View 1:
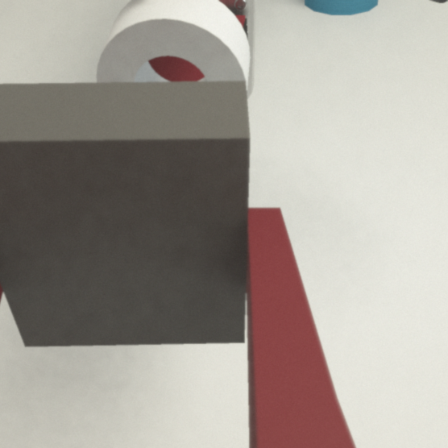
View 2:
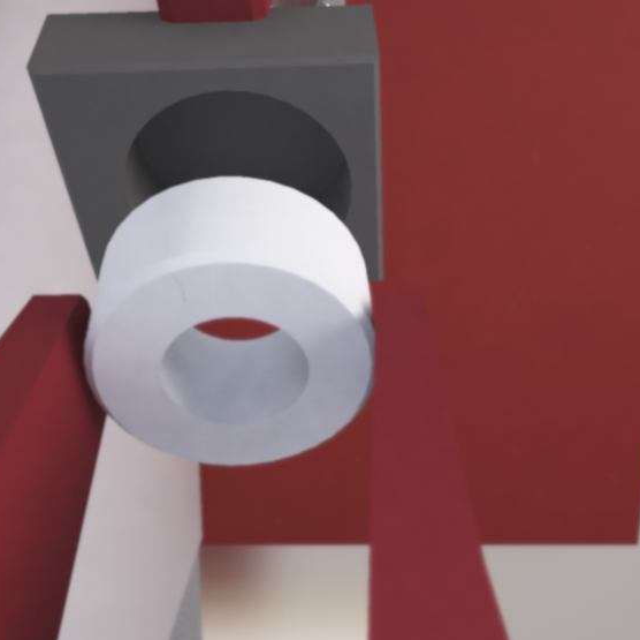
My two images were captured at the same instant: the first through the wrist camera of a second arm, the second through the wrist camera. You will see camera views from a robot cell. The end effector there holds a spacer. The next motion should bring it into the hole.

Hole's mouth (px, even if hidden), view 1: (126, 187)
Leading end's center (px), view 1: (171, 89)
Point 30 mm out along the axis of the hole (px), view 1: (137, 111)
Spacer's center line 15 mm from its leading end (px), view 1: (178, 59)
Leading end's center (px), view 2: (237, 291)
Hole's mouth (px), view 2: (240, 190)
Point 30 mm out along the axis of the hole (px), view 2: (234, 301)
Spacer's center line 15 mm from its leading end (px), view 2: (236, 357)
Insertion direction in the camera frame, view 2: [-0.11, -0.72, 0.69]
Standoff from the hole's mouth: 36.9 mm
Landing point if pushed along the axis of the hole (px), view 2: (245, 151)
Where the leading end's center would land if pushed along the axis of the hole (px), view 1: (163, 179)
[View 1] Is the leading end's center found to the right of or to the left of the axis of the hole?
Right
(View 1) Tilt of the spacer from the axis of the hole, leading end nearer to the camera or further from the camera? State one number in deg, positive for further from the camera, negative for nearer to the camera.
3
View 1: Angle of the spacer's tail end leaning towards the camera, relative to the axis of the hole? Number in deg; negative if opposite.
3
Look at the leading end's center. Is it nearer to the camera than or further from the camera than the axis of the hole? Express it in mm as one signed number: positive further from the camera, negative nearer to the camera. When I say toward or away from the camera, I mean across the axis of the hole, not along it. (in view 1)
-3.4
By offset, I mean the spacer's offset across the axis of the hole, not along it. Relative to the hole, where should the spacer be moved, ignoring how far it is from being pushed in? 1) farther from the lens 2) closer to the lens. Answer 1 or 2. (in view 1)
1
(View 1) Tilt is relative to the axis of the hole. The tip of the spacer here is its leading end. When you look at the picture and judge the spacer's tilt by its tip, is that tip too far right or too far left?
The tip is too far left.
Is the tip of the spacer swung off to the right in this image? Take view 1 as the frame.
No.
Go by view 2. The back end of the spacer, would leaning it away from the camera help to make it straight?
Yes
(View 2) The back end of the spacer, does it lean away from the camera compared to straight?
No
